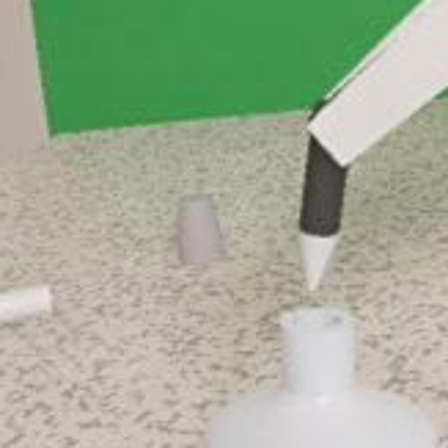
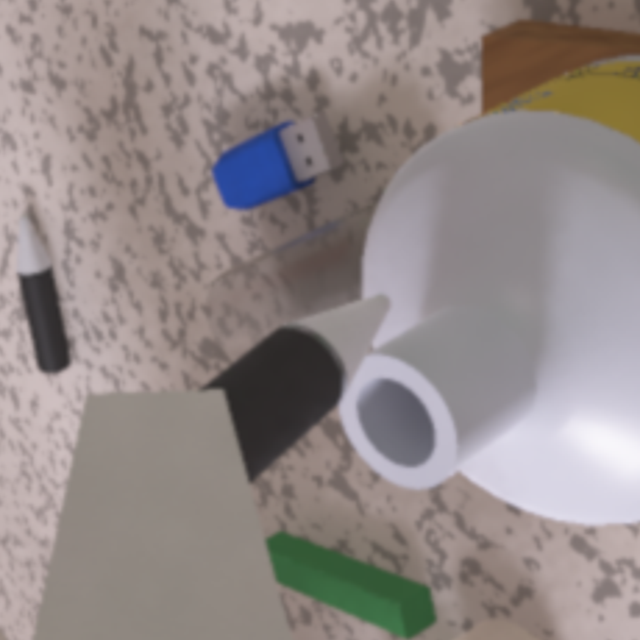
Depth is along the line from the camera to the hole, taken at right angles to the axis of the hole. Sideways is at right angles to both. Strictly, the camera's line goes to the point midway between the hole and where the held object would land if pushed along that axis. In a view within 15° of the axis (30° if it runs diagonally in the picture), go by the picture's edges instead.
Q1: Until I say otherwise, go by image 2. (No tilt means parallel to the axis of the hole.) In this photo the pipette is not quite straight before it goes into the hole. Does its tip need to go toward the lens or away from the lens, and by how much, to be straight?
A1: Toward the lens, 2°
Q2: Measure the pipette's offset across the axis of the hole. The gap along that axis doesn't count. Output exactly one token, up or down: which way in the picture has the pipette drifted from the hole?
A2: up
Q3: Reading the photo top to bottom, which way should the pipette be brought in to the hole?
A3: Toward the bottom
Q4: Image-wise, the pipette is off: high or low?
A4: High
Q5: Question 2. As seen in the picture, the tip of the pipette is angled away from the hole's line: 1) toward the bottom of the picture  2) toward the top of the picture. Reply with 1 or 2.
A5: 2
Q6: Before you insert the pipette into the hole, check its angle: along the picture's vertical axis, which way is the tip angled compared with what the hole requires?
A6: Up
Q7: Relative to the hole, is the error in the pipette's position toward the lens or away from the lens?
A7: Toward the lens
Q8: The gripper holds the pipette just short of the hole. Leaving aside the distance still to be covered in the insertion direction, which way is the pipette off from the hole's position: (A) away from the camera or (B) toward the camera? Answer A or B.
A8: B
